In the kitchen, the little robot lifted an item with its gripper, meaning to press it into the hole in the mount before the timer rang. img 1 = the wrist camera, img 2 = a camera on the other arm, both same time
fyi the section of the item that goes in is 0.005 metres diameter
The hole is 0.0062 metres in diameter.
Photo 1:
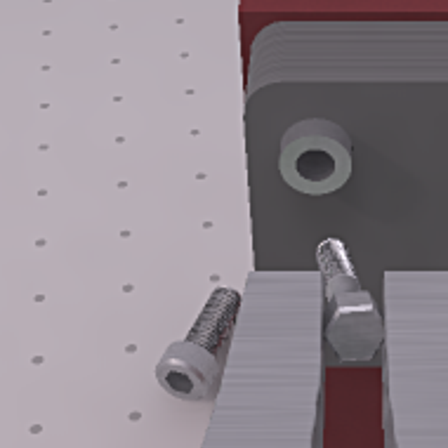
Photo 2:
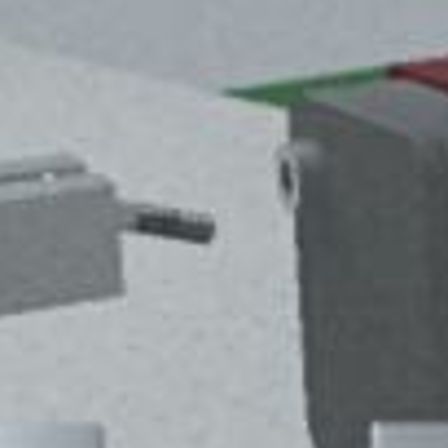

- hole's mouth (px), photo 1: (315, 165)
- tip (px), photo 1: (331, 253)
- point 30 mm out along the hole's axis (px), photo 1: (310, 294)
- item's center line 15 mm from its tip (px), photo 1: (344, 293)
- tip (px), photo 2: (209, 230)
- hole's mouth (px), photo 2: (286, 178)
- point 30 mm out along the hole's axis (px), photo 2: (105, 203)
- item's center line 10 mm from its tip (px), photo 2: (152, 220)
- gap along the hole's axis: 1.43 cm
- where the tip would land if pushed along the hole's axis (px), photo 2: (294, 218)
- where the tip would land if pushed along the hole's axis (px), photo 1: (333, 195)

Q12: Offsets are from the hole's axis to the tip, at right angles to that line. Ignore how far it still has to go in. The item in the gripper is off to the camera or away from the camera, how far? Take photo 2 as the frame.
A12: To the camera, 1.3 mm.

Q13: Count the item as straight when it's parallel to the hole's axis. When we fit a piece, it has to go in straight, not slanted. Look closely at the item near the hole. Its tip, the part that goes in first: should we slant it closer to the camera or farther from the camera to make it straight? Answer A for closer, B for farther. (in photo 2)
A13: A

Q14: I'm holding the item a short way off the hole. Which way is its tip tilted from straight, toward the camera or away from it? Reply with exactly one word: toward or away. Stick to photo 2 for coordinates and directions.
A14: away

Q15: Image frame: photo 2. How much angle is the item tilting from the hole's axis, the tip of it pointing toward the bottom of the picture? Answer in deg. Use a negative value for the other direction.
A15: 16.0

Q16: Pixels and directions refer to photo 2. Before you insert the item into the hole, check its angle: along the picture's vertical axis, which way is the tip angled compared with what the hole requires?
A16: Down

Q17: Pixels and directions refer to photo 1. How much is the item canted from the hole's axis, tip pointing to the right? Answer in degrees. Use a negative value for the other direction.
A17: -6.7
